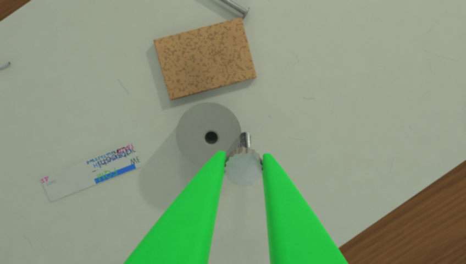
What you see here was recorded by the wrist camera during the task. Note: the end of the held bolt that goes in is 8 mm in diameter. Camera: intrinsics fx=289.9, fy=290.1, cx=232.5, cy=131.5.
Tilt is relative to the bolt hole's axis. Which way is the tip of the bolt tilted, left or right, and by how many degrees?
Right, 6 degrees
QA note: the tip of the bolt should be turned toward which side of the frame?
Left
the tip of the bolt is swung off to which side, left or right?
right
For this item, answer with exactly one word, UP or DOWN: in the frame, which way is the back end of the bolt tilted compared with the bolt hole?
DOWN
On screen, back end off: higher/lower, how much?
Lower, 16°
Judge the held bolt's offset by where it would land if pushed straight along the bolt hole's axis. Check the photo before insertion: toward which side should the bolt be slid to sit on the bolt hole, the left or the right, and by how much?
The left, 22 mm
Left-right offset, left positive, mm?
-22 mm
